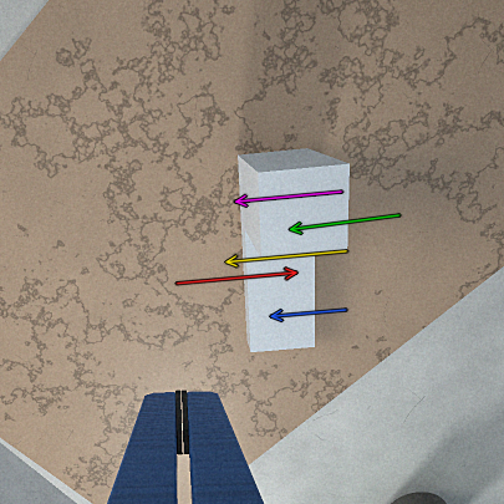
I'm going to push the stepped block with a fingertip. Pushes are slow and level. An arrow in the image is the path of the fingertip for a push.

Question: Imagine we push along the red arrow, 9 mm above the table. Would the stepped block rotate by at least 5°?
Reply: Yes.
